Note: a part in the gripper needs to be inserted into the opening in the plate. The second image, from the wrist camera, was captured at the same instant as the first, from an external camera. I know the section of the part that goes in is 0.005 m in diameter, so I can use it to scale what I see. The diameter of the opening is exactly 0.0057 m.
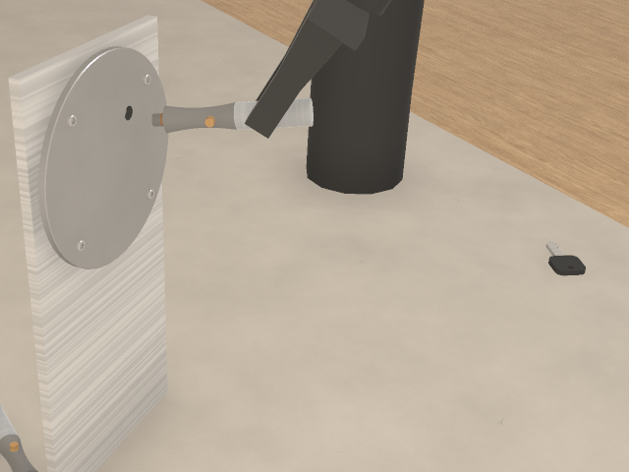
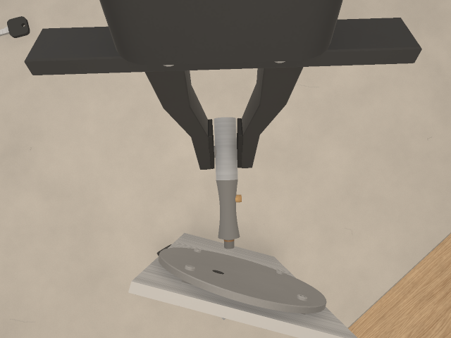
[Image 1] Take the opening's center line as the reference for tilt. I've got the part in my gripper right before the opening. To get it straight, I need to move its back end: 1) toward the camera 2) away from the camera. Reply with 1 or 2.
1
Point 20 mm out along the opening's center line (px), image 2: (228, 231)
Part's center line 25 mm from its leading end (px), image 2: (227, 197)
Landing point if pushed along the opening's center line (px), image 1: (125, 114)

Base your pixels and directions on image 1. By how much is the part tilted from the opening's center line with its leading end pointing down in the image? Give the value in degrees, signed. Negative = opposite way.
14

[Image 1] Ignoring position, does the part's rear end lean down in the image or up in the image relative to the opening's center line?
Up
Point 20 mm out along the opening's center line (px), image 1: (172, 121)
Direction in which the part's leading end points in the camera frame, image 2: [0.03, 1.00, 0.03]
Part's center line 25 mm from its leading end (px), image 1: (215, 117)

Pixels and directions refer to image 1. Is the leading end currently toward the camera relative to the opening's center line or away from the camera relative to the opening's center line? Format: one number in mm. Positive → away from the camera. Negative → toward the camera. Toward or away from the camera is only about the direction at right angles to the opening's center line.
-2
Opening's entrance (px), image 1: (128, 113)
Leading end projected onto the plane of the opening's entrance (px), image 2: (222, 273)
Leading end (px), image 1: (153, 120)
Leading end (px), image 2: (229, 247)
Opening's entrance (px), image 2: (218, 272)
